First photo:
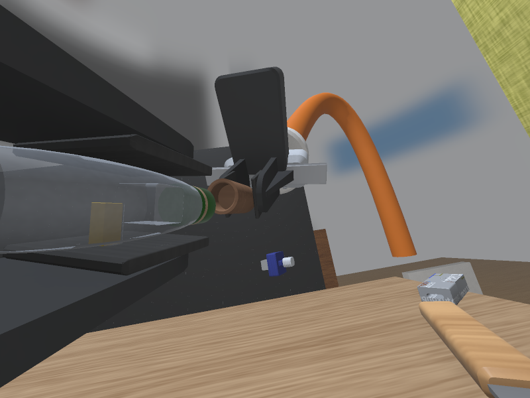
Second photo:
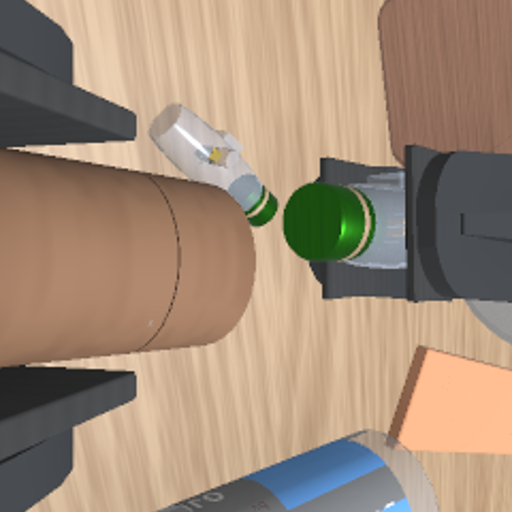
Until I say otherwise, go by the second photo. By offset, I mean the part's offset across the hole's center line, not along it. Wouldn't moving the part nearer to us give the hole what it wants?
Yes

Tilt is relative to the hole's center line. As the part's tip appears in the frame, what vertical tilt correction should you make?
Tip tilted up

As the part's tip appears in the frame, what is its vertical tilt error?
Tip tilted down

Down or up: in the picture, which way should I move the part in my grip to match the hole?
down

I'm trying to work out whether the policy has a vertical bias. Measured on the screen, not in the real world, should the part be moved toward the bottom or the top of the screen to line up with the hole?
Bottom

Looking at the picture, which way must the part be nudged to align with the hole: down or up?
Down
